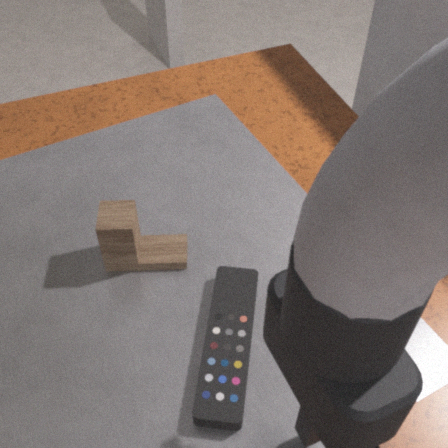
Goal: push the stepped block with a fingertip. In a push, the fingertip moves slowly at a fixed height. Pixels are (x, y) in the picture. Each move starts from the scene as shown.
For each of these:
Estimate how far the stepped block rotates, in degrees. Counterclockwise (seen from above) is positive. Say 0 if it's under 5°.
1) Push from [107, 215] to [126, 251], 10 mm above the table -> 23
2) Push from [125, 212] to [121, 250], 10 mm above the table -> 28
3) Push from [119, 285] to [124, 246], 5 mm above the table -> -31
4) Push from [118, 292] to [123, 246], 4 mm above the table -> -34
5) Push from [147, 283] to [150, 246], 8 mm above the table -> 48
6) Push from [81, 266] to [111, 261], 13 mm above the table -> 13
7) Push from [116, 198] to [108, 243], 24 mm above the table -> 34
